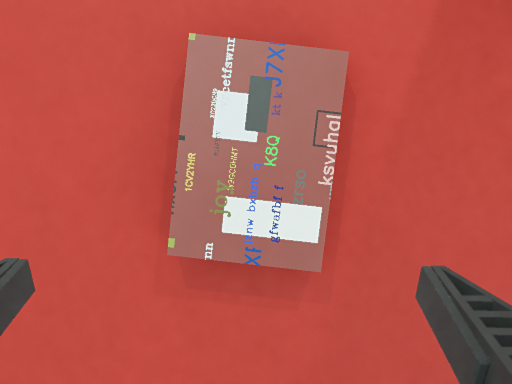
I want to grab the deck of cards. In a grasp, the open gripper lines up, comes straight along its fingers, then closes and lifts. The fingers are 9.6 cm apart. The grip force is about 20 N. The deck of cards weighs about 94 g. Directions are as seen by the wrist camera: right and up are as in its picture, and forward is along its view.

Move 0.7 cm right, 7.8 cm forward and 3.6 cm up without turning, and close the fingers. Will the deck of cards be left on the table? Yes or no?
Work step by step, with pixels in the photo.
Open fingertips: [144, 155] and [366, 159]
Their height above the table: 1.5 cm
Way in: clear.
The fingers overlap it by 0.6 cm from their tips.
Width at the pads: 6.7 cm
Once gripped, the pads press on it about 5° from head-on.
Weight: about 94 g
Center of mass: [256, 155]
The pads can hold that.
Answer: No

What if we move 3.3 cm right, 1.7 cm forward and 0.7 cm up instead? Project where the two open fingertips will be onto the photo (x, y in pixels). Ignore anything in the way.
[176, 239] and [509, 245]
